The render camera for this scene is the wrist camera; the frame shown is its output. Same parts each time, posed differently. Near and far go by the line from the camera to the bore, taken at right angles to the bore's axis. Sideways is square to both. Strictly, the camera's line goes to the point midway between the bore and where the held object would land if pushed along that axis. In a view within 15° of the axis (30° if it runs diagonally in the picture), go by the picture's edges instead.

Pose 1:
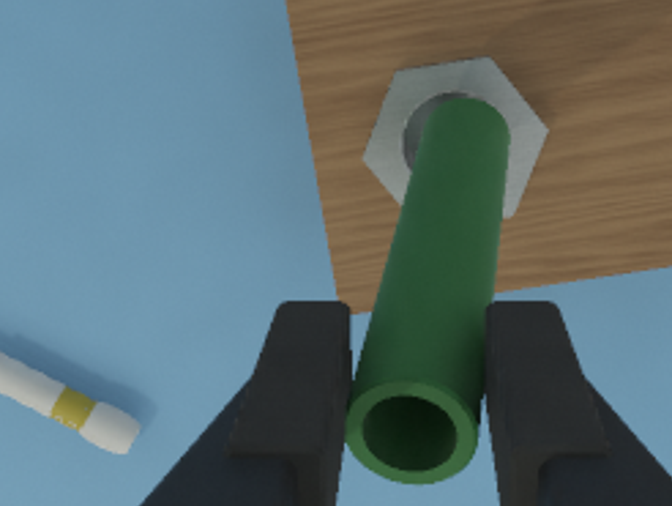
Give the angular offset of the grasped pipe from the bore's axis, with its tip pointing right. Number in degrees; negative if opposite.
7

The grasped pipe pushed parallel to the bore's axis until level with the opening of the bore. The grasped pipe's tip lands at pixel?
(463, 126)

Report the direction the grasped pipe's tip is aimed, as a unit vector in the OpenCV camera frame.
[0.12, -0.41, 0.90]

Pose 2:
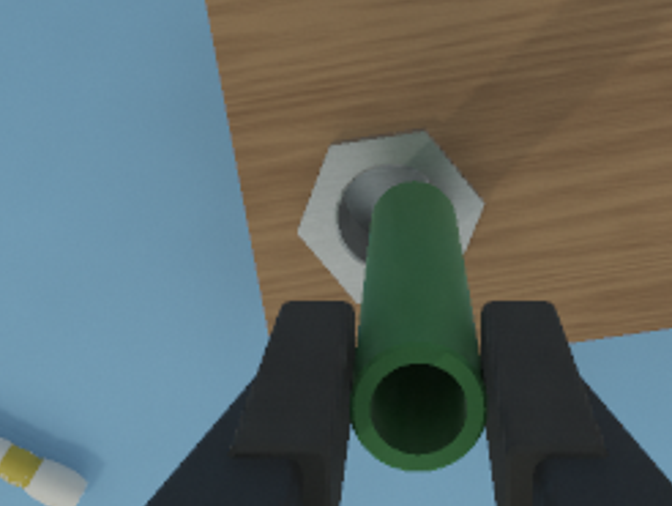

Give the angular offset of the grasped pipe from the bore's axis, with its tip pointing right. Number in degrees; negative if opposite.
-1

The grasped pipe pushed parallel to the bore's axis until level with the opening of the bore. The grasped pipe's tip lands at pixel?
(414, 213)

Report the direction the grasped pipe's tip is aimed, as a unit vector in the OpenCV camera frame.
[-0.01, -0.17, 0.98]

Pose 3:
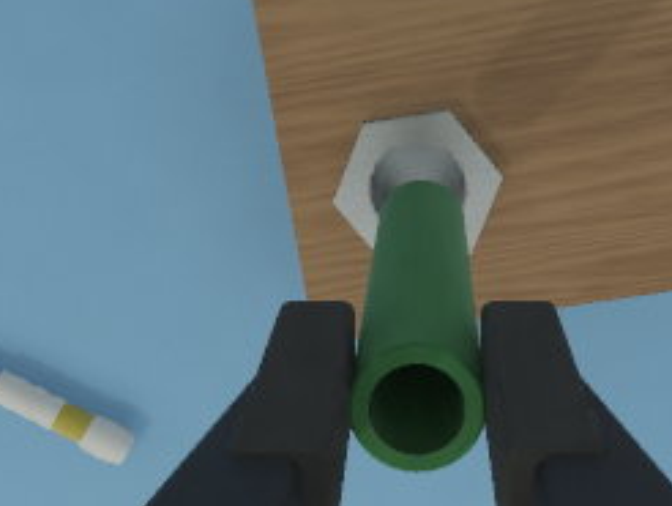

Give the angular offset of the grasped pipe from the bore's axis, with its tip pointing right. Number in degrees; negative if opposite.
0

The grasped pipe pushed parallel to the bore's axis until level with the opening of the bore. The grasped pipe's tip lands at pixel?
(421, 185)

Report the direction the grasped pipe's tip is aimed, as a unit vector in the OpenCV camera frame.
[0.01, -0.18, 0.98]

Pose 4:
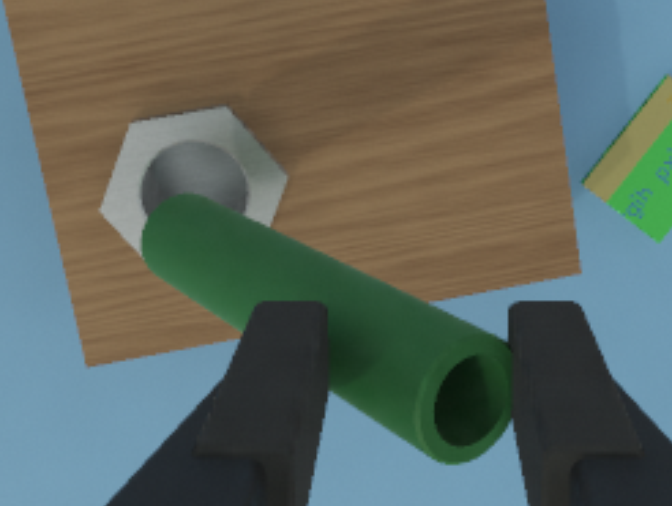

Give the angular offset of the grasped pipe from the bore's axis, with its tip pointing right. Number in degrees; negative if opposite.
-28

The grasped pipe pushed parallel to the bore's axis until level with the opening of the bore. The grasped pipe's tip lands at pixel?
(194, 207)

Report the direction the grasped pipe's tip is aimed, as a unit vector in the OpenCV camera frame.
[-0.59, -0.15, 0.79]

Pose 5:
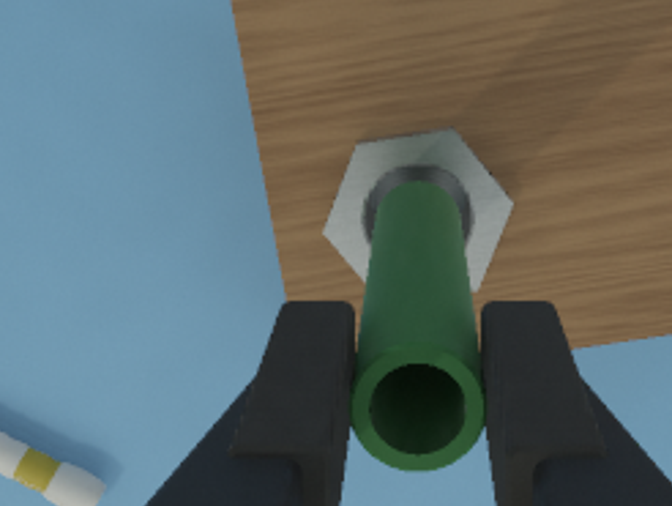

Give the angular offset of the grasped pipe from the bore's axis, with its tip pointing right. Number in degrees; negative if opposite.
0

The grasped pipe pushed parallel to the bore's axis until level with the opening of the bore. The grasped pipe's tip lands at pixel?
(417, 218)

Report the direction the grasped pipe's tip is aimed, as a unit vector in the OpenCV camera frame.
[0.00, -0.17, 0.98]

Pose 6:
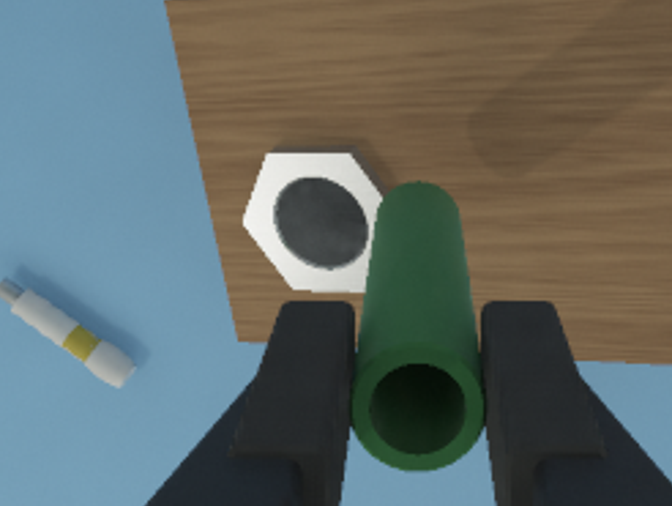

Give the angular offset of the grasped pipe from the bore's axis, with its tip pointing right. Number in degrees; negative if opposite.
-8

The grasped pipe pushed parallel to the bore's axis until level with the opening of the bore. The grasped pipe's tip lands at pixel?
(439, 192)

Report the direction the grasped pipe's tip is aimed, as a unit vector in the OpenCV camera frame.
[0.00, -0.17, 0.98]

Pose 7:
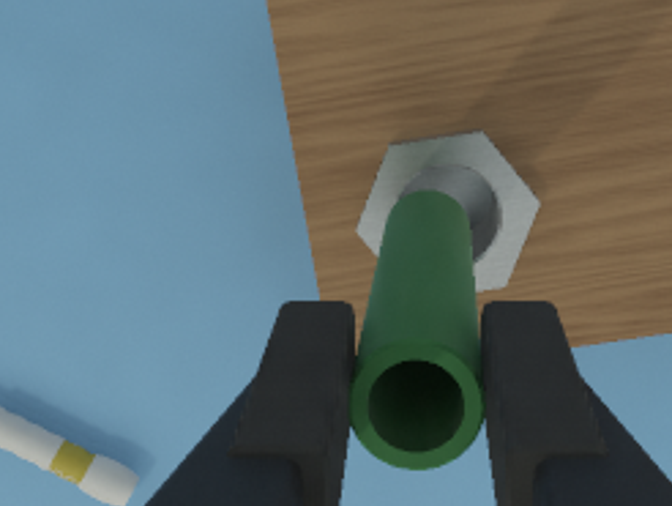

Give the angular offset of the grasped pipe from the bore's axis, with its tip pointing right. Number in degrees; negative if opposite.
1

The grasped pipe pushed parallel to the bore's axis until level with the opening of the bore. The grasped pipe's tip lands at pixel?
(427, 217)

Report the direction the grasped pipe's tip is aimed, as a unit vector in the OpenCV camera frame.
[0.03, -0.15, 0.99]

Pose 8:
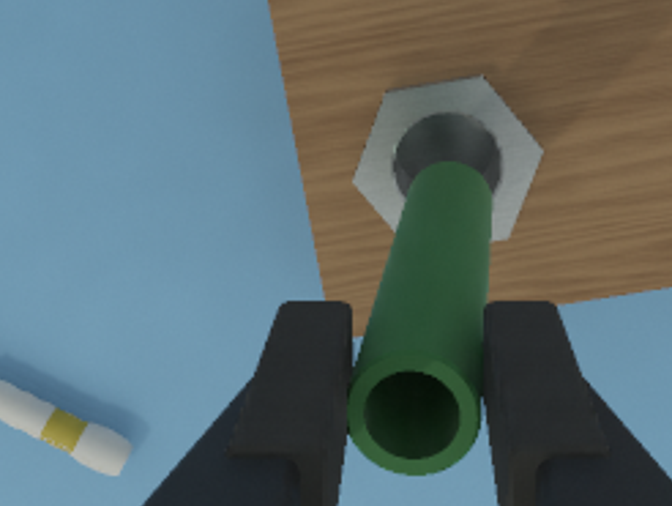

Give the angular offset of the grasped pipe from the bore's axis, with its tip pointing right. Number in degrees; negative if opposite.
5

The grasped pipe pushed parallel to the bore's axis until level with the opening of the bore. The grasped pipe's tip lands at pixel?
(448, 196)

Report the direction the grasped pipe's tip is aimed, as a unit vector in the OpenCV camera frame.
[0.08, -0.23, 0.97]
